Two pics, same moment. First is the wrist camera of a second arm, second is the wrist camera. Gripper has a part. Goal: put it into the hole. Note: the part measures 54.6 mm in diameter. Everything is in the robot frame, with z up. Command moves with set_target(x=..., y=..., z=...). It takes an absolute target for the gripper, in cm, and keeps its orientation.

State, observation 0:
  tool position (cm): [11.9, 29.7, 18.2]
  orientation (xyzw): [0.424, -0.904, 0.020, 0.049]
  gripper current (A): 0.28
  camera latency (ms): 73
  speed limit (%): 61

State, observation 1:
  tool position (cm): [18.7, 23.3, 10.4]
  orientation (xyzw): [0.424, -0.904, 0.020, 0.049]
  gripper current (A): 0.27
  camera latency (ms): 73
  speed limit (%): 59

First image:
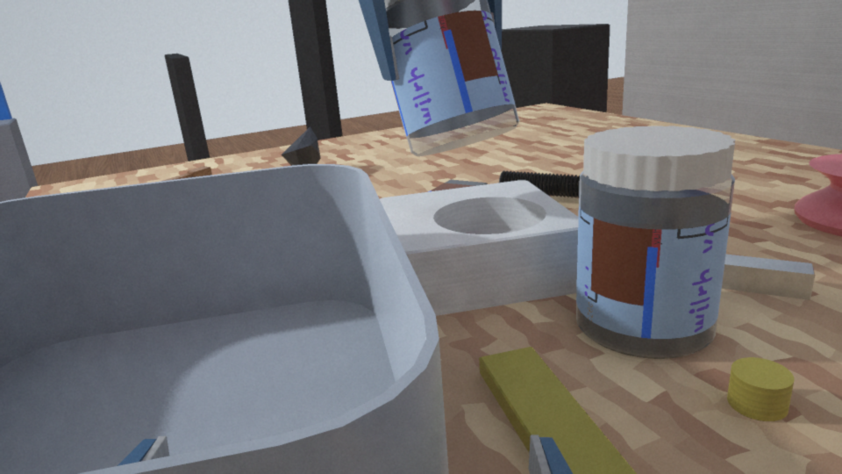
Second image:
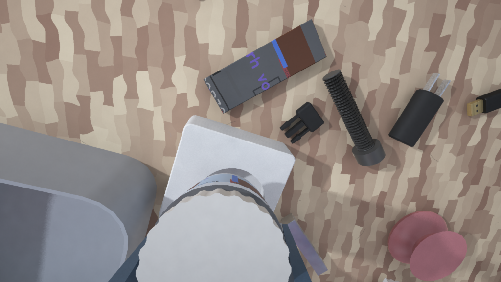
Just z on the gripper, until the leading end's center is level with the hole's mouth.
set_target(x=18.7, y=23.3, z=6.8)

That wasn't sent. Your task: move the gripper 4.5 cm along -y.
set_target(x=18.7, y=18.8, z=10.4)
